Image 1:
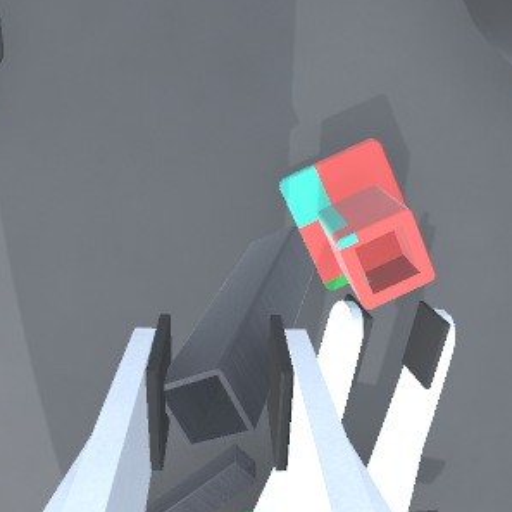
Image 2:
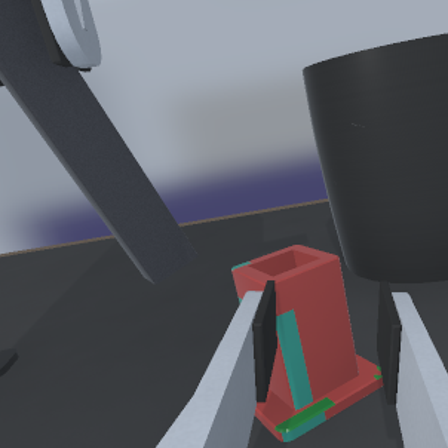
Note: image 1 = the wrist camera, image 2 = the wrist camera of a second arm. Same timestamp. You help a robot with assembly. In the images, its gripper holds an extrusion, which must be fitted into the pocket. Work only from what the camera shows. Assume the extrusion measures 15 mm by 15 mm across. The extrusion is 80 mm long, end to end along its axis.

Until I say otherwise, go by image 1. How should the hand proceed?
Swing the extrusion's tail end 16 degrees right and 5 degrees up in the image, pivoting on its tip. Shift the extrusion 34.0 mm right and 2.9 mm down in the image. Then push it straight in.
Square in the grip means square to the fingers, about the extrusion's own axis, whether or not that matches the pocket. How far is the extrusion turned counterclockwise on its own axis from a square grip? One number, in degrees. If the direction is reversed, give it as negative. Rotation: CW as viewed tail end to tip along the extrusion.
28
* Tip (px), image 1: (283, 255)
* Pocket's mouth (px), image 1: (388, 260)
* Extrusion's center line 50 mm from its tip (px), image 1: (242, 335)
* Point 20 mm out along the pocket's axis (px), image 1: (405, 281)
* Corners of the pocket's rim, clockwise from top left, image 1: (354, 248), (402, 225), (420, 272), (373, 294)
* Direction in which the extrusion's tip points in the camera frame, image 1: [0.28, -0.41, 0.87]
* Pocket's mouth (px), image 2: (283, 262)
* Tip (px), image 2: (170, 266)
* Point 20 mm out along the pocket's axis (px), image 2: (270, 199)
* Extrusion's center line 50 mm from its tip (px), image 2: (64, 111)
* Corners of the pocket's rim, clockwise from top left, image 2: (247, 265), (292, 249), (321, 258), (272, 276)
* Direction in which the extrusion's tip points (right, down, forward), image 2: [0.41, 0.81, 0.42]
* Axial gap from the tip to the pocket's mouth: 5.1 mm
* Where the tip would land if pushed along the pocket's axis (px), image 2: (175, 282)
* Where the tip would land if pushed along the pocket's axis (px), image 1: (281, 250)
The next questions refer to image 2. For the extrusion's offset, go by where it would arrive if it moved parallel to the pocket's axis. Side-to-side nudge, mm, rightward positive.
33.3 mm
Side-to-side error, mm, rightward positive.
-33.3 mm
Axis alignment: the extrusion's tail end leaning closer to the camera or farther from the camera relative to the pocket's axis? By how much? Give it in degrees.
Closer, 3 degrees
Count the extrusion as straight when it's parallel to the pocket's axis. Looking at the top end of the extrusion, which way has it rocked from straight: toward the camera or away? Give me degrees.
Toward the camera, 3°
